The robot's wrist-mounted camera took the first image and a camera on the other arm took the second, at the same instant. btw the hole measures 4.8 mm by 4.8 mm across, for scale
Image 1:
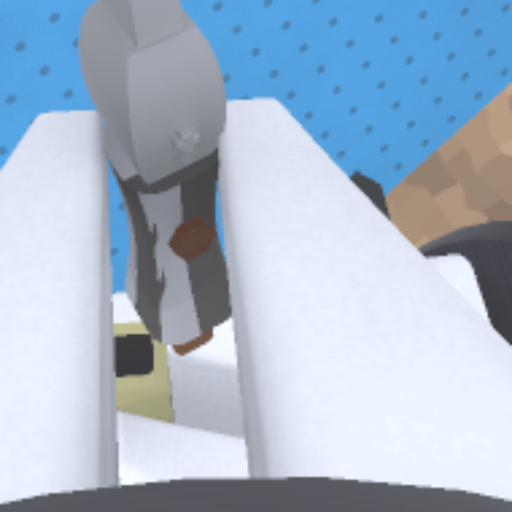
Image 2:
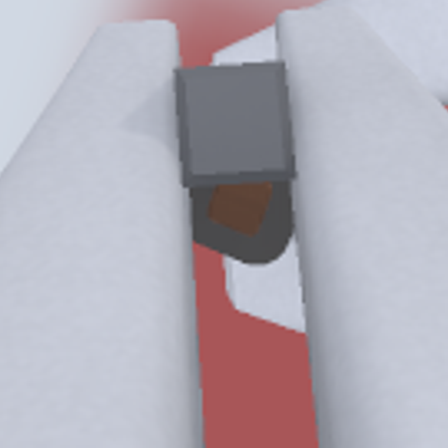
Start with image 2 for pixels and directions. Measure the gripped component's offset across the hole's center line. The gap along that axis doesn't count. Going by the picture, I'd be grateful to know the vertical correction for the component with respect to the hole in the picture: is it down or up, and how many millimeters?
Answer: Up, 6.1 mm
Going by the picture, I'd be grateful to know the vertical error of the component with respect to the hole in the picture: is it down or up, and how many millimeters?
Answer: Down, 6.1 mm
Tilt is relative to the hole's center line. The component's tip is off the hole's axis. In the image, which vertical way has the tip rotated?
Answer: Down
